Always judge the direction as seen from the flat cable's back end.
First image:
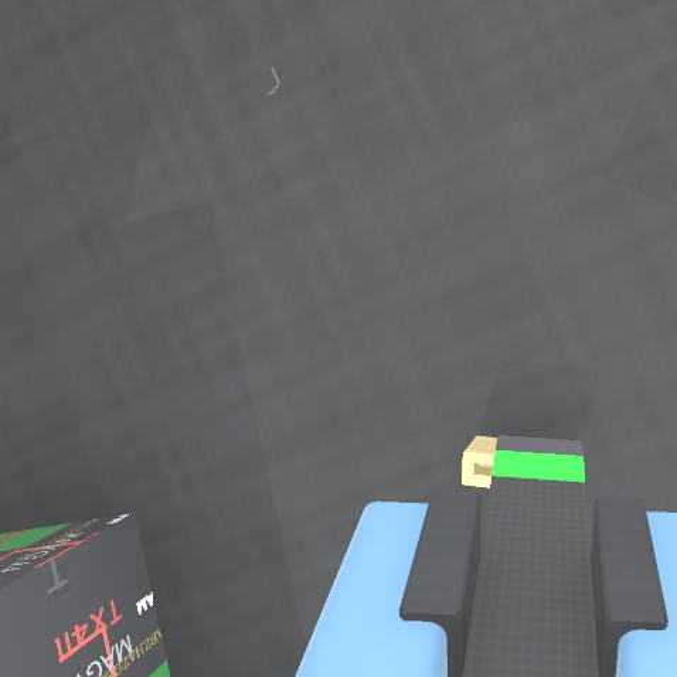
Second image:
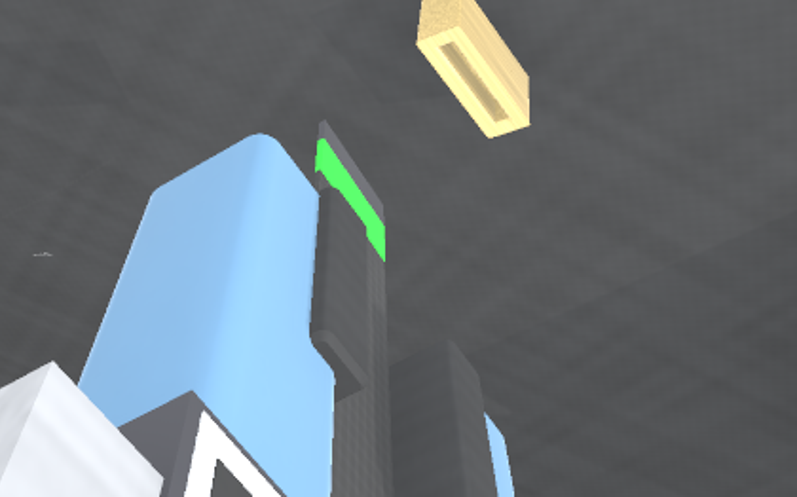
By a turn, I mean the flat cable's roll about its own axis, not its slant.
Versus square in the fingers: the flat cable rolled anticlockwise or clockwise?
clockwise
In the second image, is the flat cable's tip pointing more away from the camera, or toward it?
away
